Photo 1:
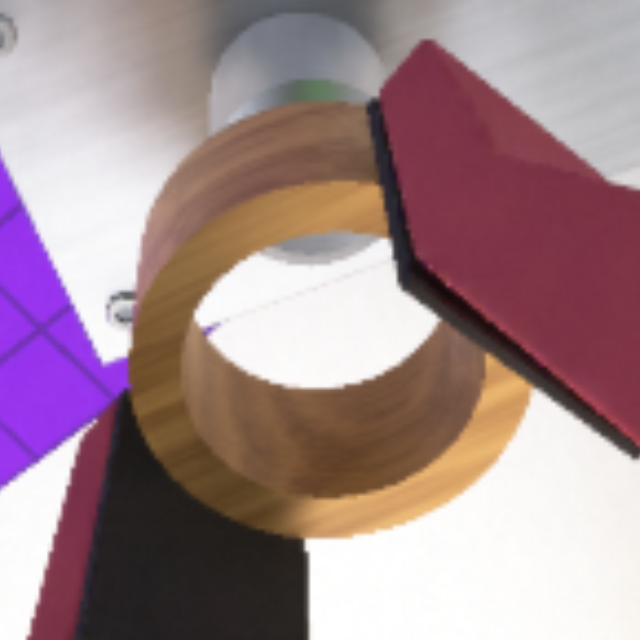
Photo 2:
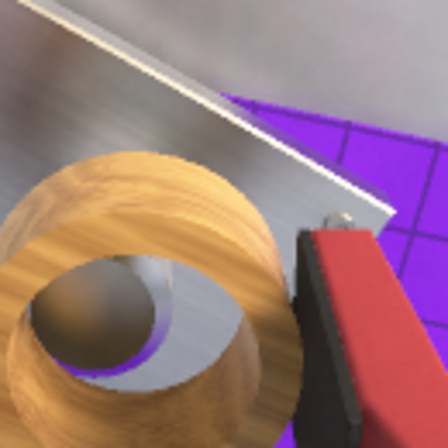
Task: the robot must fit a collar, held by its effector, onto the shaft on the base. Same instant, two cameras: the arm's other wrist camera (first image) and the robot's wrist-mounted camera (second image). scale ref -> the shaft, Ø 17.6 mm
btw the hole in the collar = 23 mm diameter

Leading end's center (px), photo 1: (320, 271)
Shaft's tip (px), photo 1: (312, 183)
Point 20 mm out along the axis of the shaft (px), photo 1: (327, 287)
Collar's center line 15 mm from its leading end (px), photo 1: (332, 356)
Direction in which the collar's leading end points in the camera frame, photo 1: [-0.02, -0.35, 0.94]
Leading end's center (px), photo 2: (134, 294)
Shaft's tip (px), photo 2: (92, 315)
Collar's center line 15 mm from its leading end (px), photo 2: (133, 360)
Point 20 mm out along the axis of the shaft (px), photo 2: (83, 406)
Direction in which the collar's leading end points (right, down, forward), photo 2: [0.00, -0.42, 0.91]
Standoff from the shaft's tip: 4.1 mm
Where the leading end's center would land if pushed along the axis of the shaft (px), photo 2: (135, 278)
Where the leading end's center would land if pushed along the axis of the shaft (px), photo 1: (317, 250)
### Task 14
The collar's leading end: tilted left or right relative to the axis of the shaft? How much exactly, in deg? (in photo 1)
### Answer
0°
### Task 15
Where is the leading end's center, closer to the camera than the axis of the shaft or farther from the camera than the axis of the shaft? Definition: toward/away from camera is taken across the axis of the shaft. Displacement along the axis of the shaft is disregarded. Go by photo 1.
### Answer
Farther
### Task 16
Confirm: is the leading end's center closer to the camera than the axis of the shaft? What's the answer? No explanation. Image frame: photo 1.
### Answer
No
